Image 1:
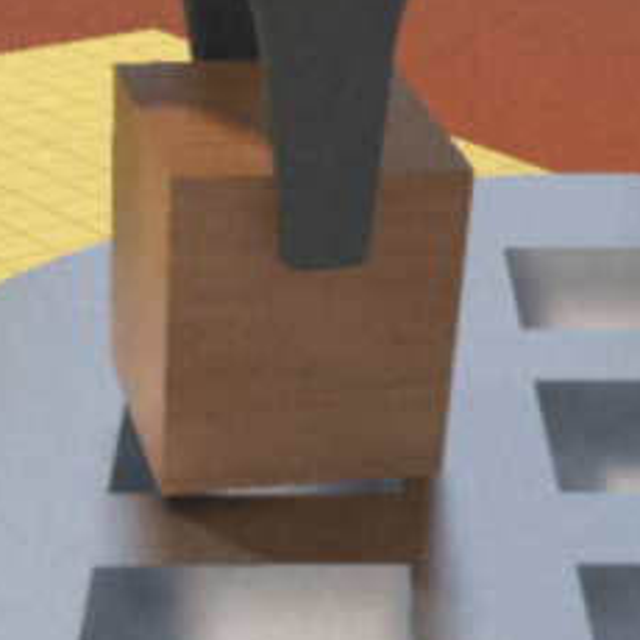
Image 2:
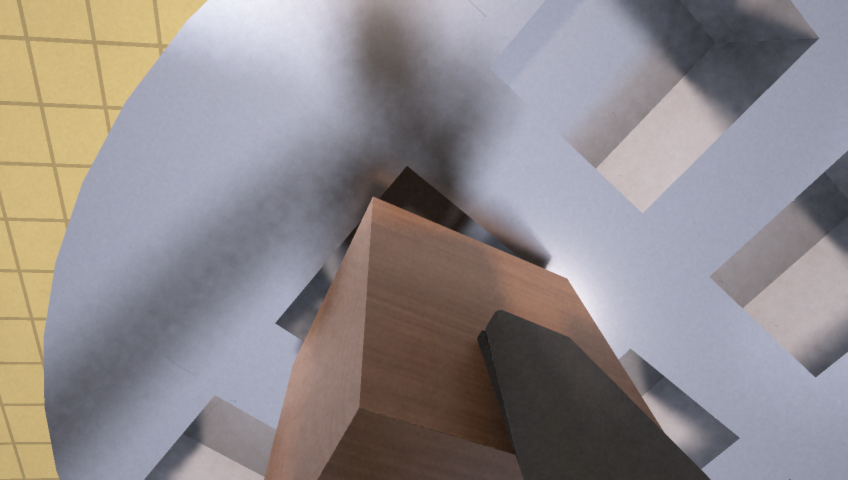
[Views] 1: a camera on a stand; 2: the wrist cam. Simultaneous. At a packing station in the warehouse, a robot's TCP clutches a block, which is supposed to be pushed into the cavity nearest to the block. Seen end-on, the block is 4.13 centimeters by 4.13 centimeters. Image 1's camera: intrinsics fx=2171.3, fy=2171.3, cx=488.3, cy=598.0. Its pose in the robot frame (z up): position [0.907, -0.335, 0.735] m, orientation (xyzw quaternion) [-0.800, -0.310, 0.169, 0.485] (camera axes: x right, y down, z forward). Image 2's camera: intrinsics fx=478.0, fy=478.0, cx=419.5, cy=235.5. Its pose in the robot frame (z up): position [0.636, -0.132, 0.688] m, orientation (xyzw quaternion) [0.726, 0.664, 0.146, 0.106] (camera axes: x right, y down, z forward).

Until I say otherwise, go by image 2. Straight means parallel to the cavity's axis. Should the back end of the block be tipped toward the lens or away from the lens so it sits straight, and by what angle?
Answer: Toward the lens, 7°
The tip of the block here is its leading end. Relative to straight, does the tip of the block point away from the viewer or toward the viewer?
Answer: toward
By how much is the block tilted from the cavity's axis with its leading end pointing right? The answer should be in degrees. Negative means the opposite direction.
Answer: 1
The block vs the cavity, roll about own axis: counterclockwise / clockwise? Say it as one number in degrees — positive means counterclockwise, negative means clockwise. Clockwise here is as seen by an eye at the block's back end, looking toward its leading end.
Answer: 15
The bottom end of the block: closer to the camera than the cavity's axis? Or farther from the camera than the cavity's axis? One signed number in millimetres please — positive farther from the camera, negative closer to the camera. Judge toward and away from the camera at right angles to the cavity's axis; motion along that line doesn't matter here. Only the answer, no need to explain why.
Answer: 1.7
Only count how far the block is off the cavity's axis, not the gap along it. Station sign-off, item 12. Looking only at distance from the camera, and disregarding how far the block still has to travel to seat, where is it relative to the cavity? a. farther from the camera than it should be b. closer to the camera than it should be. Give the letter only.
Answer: a
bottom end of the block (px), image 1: (270, 415)
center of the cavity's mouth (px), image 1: (259, 433)
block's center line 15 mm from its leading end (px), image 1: (276, 325)
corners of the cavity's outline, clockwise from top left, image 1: (129, 379), (394, 379), (403, 493), (106, 494)
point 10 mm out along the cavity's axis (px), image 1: (258, 371)
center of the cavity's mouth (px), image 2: (420, 307)
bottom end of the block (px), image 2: (426, 322)
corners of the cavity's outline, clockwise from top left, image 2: (407, 165), (562, 292), (430, 422), (274, 323)
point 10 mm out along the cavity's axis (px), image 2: (423, 333)
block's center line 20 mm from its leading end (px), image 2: (435, 397)
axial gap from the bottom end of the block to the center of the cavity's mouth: 3.3 mm
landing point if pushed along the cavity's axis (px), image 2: (424, 314)
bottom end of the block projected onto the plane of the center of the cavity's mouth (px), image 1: (271, 435)
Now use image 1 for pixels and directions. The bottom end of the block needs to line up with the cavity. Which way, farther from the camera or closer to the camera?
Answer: farther
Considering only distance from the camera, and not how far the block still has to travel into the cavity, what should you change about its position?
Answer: Move it farther from the camera
